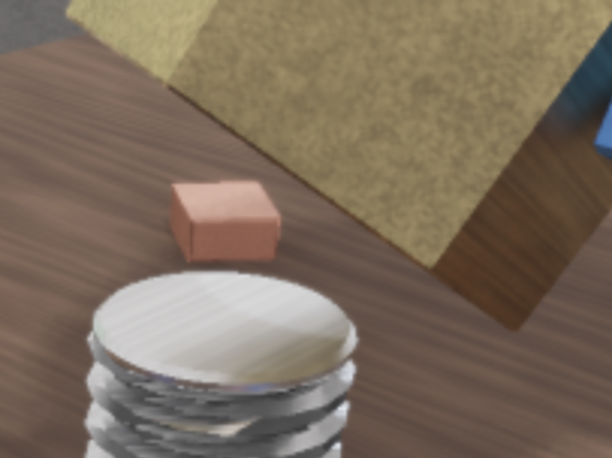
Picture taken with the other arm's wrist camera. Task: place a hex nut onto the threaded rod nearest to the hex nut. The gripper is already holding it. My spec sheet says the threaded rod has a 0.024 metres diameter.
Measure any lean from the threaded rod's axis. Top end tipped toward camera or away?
away
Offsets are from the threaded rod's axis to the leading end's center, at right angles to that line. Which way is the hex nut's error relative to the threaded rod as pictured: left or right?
Right
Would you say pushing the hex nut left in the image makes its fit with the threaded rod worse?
No
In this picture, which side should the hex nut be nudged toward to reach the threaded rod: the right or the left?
It should be nudged toward the left.
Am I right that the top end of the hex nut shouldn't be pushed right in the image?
Yes
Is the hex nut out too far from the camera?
No
